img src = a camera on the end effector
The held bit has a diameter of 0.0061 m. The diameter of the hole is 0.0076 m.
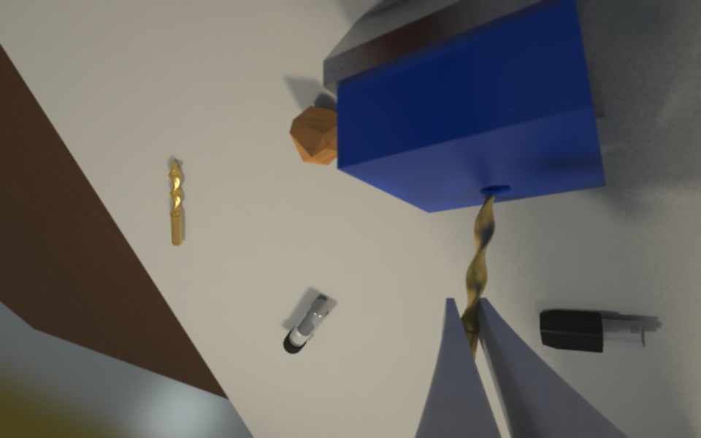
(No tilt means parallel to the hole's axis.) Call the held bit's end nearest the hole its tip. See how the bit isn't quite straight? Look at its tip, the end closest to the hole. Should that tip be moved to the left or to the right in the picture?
Left
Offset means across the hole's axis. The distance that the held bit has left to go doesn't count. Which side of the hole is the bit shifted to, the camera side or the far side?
The far side, 6.7 mm.
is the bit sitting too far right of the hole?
no
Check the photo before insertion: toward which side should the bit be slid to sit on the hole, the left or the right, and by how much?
The right, 2.2 mm
